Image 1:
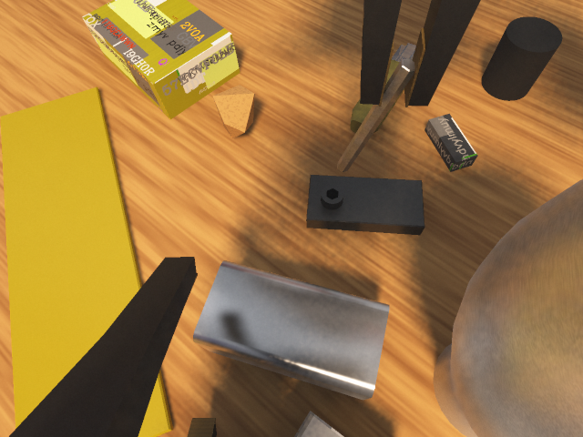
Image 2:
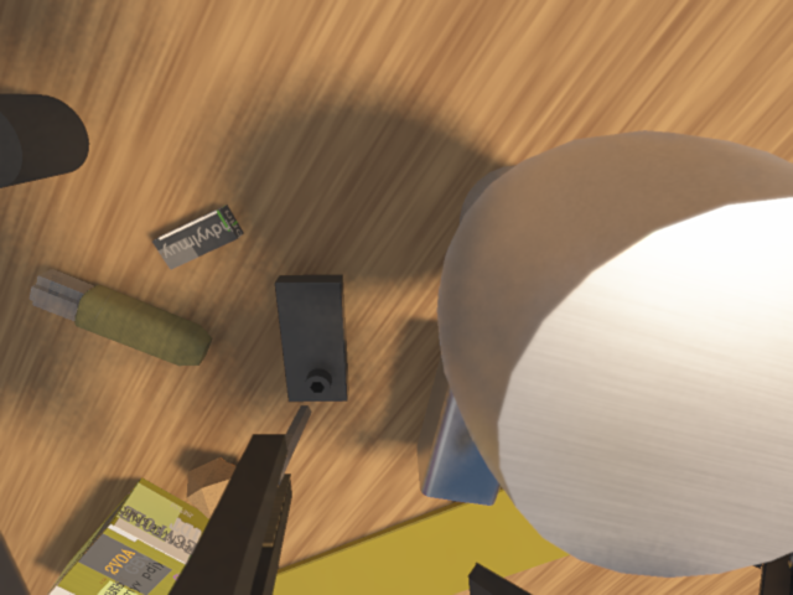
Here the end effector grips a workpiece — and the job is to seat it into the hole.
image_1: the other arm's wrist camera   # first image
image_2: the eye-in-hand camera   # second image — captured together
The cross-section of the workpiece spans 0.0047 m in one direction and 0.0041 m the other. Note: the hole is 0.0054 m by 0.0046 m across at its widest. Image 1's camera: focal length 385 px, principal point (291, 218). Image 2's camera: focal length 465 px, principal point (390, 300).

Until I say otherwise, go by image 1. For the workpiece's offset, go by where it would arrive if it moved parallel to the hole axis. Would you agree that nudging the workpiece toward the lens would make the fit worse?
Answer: No
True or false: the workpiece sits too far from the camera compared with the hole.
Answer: True
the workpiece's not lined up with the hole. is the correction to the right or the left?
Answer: to the left
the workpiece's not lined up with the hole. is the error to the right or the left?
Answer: to the right
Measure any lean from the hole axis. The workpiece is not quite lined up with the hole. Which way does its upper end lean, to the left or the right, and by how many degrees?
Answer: To the right, 16.0°
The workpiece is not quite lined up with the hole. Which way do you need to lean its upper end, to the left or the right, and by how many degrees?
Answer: To the left, 16.0°
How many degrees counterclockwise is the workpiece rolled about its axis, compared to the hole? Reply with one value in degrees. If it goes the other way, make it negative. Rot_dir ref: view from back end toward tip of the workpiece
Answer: 0.1
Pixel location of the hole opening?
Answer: (332, 193)
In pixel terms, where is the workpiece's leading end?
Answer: (342, 167)
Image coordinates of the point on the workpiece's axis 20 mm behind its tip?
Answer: (363, 134)
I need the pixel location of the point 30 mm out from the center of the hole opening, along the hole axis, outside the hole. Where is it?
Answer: (336, 148)
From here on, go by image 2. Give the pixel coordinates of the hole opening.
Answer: (317, 387)
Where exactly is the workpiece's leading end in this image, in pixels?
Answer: (304, 411)
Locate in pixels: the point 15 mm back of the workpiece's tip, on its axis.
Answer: (295, 430)
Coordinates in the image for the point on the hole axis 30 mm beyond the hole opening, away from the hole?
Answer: (302, 445)
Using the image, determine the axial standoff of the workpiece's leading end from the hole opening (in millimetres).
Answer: 17.3
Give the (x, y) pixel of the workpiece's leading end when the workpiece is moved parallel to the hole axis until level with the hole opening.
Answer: (313, 380)
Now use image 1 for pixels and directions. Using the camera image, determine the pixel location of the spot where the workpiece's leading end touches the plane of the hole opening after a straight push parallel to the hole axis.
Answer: (339, 191)
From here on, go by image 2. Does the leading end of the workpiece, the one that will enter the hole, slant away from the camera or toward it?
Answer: away
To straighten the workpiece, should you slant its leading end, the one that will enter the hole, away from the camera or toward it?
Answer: toward
